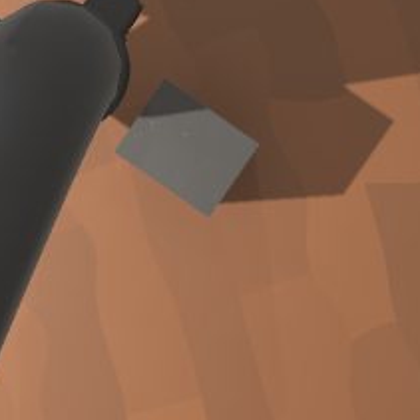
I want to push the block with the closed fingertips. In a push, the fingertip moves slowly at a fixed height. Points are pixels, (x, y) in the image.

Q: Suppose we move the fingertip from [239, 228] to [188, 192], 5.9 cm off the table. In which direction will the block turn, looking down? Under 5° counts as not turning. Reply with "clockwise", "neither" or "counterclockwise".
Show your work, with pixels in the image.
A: In the image, it goes mostly left.
The center of mass is at [186, 144].
The push's line passes below the center of mass.
Pushing left, below the center of mass, turns it clockwise.
Answer: clockwise
